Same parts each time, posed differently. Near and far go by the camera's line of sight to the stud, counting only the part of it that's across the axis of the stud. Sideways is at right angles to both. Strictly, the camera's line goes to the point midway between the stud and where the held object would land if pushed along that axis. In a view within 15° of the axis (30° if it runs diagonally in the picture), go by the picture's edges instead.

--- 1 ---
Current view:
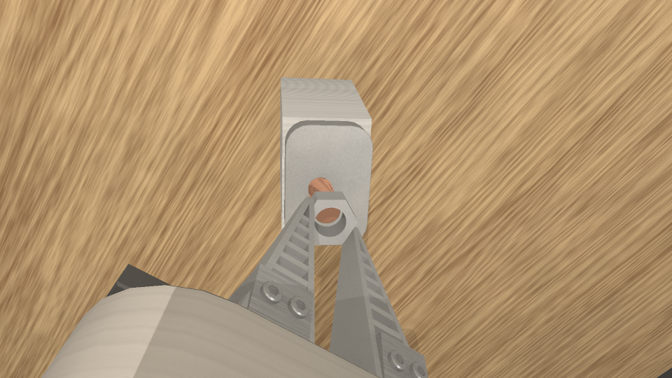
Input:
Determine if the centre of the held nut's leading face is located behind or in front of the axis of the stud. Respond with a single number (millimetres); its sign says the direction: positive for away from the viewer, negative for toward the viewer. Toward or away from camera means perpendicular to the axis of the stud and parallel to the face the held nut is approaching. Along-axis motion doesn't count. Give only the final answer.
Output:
0
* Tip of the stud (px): [327, 211]
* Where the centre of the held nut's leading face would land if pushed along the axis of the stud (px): [327, 211]
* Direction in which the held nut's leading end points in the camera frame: [-0.14, -0.33, 0.93]

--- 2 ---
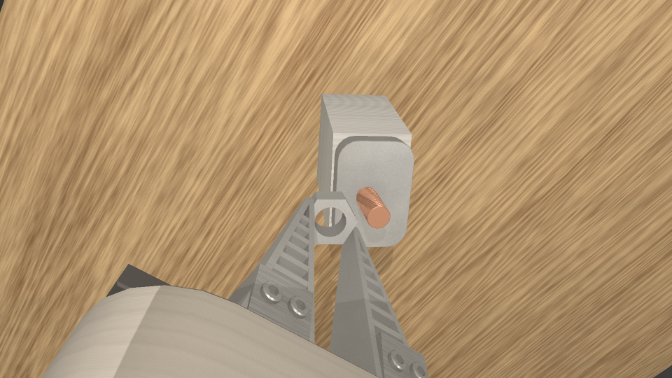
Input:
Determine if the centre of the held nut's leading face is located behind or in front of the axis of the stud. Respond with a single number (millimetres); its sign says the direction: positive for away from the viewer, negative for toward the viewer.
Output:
-22
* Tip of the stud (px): [378, 217]
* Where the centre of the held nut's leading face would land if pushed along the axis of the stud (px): [322, 196]
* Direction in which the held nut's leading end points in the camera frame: [-0.13, -0.31, 0.94]

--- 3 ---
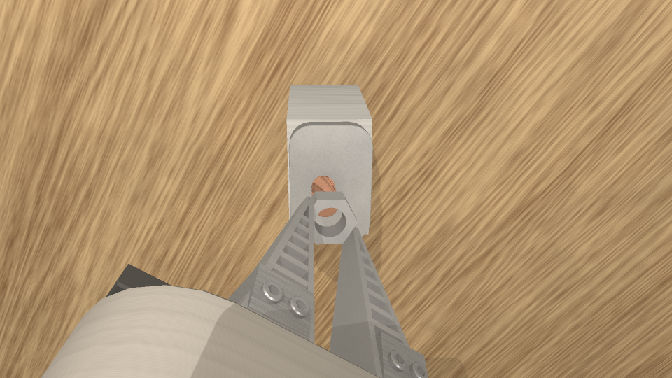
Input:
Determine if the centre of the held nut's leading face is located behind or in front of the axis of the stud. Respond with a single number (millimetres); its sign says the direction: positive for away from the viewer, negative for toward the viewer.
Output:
0
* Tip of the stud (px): [325, 205]
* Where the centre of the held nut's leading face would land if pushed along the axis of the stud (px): [326, 204]
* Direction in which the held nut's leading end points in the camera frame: [-0.14, -0.33, 0.93]

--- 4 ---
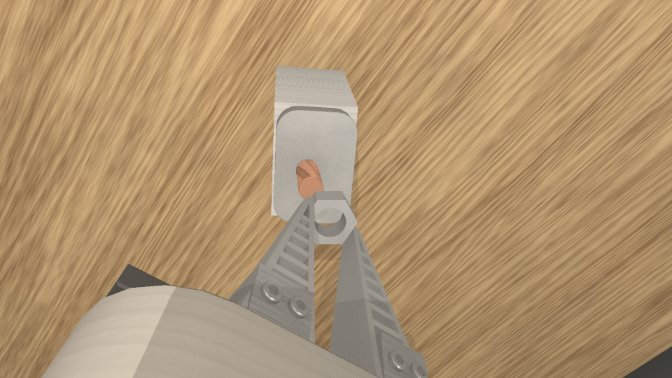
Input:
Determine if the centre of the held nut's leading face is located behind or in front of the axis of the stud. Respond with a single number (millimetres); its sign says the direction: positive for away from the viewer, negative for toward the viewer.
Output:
+4
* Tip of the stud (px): [311, 189]
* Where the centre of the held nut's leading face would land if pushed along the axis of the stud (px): [322, 194]
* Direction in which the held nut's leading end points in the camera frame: [-0.13, -0.35, 0.93]

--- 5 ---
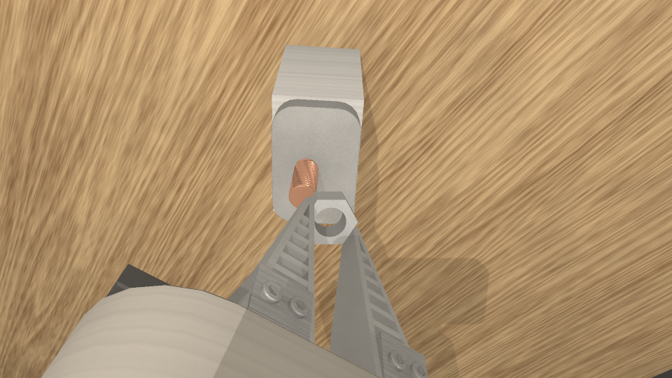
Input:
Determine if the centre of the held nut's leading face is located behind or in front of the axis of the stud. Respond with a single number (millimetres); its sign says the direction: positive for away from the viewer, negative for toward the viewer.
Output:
+3
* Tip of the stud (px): [302, 197]
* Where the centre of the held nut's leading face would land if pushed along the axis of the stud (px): [327, 205]
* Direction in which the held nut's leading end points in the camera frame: [-0.14, -0.33, 0.93]

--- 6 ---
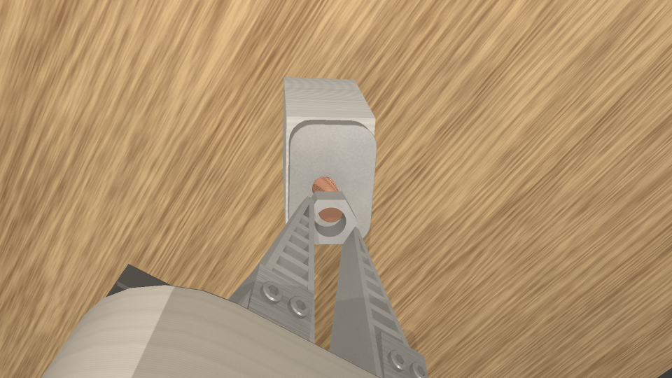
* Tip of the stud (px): [331, 210]
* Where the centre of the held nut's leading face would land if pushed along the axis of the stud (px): [327, 210]
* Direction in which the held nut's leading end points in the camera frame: [-0.13, -0.33, 0.94]

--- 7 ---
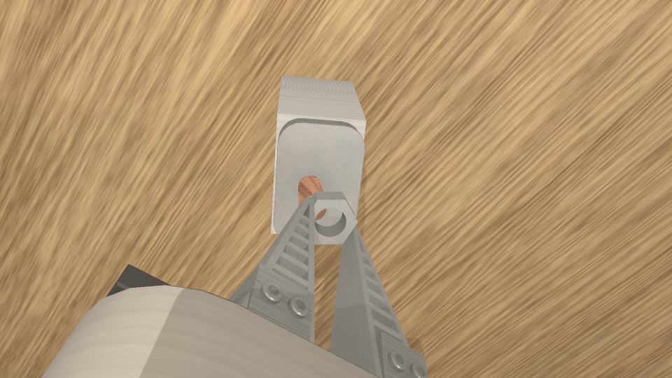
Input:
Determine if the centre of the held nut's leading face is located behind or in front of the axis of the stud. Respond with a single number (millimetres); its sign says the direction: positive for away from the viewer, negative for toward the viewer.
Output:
+2
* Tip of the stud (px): [312, 208]
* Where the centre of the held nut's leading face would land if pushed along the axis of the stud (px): [326, 209]
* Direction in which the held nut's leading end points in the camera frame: [-0.14, -0.33, 0.93]

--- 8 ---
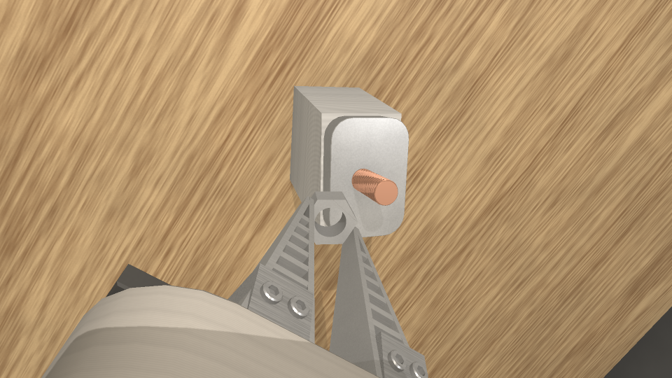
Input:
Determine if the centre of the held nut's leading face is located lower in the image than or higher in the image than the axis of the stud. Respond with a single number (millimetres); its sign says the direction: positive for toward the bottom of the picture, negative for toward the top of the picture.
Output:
+6
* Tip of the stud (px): [386, 193]
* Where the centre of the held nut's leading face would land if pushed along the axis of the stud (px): [326, 211]
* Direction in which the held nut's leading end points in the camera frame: [-0.14, -0.33, 0.93]
